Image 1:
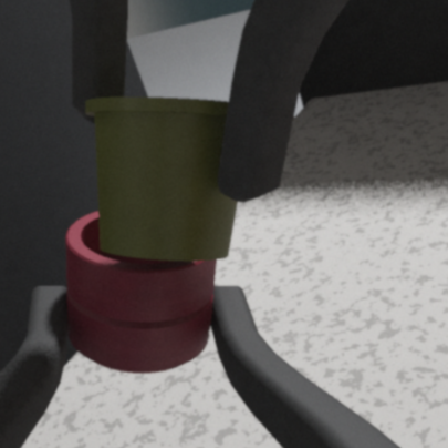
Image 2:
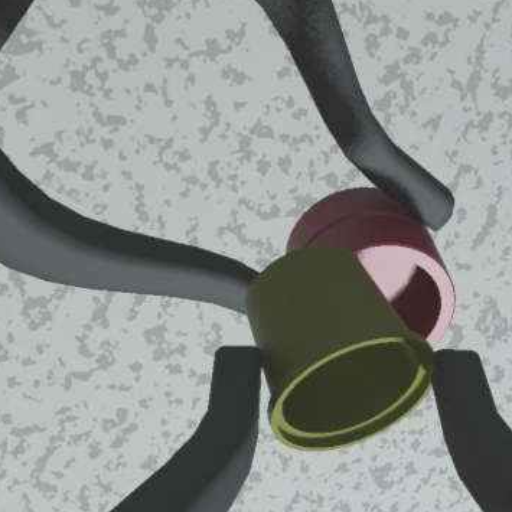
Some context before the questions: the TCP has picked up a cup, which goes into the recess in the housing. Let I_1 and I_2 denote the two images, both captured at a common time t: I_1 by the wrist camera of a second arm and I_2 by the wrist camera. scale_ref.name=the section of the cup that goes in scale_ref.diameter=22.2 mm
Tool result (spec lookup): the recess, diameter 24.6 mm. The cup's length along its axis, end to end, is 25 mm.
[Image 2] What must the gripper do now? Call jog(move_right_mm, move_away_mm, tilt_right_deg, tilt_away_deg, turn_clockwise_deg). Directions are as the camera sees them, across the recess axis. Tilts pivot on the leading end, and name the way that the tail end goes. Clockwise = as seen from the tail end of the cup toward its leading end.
jog(11.8, 13.6, -8, -18, 0)
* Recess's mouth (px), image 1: [141, 235]
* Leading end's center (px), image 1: [163, 251]
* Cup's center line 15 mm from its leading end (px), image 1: [169, 163]
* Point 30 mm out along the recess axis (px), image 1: [148, 82]
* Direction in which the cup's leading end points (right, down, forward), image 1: [-0.05, 0.98, 0.18]
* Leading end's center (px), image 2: [304, 290]
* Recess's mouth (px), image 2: [378, 312]
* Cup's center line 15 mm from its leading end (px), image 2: [334, 353]
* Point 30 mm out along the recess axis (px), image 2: [414, 416]
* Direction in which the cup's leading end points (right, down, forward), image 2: [-0.34, -0.75, 0.56]
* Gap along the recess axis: 5 mm
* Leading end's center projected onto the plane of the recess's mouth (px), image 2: [300, 274]
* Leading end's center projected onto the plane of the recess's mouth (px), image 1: [162, 278]
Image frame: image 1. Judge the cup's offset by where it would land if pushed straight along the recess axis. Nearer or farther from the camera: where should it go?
farther
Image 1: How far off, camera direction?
18 mm too close to the camera.
